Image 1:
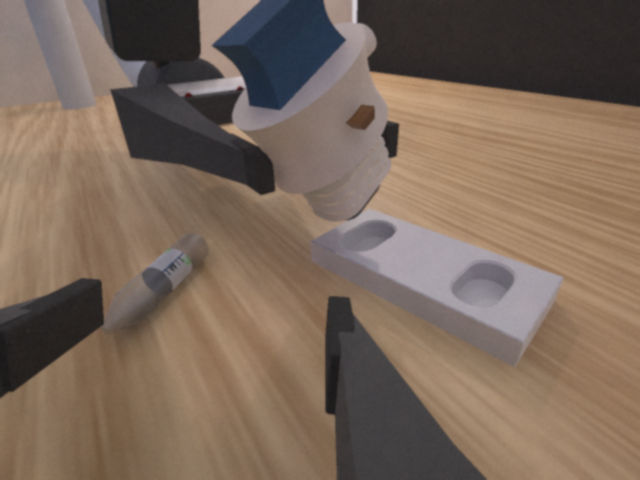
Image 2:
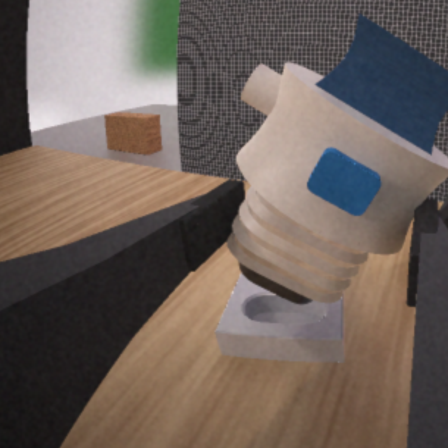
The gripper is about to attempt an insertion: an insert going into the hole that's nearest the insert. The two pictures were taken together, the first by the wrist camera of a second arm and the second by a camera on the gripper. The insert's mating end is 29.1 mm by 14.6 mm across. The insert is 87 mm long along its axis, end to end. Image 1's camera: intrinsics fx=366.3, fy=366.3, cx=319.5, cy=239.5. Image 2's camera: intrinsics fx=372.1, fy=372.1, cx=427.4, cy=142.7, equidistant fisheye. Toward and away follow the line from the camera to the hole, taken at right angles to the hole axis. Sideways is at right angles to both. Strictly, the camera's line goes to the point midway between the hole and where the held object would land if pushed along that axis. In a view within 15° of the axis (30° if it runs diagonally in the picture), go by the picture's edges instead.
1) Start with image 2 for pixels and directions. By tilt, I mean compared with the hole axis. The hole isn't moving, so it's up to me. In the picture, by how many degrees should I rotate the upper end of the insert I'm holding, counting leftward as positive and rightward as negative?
27.8°
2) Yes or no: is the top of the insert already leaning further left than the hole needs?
no
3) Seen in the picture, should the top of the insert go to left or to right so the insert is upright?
left
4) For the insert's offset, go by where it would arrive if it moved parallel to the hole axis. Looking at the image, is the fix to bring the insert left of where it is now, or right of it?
The fix is to bring it right.
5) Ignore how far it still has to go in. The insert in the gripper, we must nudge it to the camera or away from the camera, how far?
Away from the camera, 6.9 mm.
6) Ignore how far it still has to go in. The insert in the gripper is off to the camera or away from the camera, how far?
To the camera, 6.9 mm.
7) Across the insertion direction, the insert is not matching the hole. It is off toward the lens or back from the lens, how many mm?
Toward the lens, 6.9 mm.
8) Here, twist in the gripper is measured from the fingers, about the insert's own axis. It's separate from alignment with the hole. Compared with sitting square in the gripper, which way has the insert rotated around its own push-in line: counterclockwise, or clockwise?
It has rotated counterclockwise, by 11.9 degrees.
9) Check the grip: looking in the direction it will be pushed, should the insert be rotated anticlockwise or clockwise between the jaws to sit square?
It should be rotated clockwise between the jaws.
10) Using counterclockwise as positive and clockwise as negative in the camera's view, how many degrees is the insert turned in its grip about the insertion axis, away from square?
+11.9°
